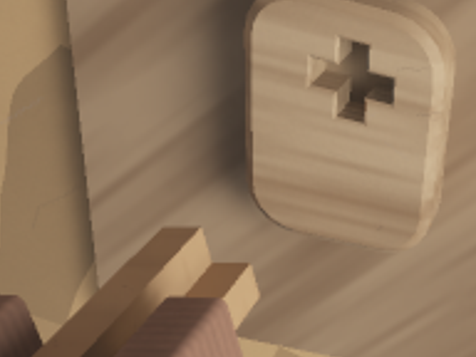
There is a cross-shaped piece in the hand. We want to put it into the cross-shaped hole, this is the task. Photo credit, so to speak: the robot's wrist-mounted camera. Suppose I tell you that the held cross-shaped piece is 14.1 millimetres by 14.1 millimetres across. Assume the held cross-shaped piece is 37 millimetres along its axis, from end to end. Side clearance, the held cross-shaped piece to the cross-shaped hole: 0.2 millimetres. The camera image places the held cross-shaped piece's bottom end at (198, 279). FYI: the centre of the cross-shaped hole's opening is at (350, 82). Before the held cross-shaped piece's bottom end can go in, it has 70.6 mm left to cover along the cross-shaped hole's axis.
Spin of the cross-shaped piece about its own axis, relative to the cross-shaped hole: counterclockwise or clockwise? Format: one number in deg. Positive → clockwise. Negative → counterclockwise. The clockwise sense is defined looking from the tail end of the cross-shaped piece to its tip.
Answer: -14
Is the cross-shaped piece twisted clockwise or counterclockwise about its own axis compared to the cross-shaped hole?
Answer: Counterclockwise
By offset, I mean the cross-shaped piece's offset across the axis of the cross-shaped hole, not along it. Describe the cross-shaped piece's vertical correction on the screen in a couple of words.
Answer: Move it up
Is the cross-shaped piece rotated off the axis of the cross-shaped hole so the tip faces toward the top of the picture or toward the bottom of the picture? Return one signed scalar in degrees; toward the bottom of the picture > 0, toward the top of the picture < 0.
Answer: 0
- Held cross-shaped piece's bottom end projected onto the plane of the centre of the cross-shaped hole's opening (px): (351, 100)
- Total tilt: 0 degrees
